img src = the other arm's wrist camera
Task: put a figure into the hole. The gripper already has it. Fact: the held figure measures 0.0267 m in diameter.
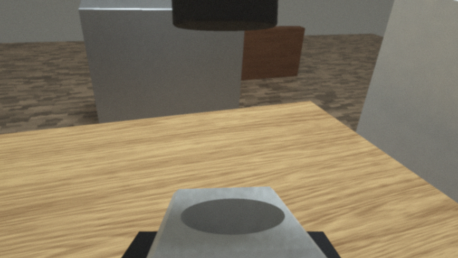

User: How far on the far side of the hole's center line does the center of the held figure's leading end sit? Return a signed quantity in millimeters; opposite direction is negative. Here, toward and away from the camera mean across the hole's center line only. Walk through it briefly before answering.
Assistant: Leading end at (225, 26), hole at (232, 213)
Gap along the axis ≈ 50.9 mm
Pushed straight in, it lands at (227, 217)
Its miss has a component of 3.5 px closer to the camera
Scale that way ≈ 1.23 px/mm
Offset = 3.5 / 1.23 = 2.8 mm
=> -2.8
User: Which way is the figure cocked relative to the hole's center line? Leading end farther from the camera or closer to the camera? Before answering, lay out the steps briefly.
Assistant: If it were straight, the figure would be seen about 104° from end-on
It's seen about 95° from end-on
Its back end leans 104 - 95 = 9° closer to the camera, so its leading end points farther from the camera
=> farther
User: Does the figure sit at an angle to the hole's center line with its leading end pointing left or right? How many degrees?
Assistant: 0 deg
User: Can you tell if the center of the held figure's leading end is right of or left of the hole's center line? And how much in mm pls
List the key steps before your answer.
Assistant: Leading end at (225, 26), hole at (232, 213)
Gap along the axis ≈ 50.9 mm
Pushed straight in, it lands at (227, 217)
Its miss has a component of 5.2 px left
Scale that way ≈ 3.55 px/mm
Offset = 5.2 / 3.55 = 1.5 mm
=> 1.5 mm left
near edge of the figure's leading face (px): (224, 21)
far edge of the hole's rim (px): (232, 198)
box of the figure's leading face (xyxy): [174, 21, 275, 31]
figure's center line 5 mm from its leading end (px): (225, 5)
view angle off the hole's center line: 71 deg
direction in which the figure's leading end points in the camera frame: [0.00, 0.97, 0.26]
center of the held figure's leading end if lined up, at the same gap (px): (230, 29)
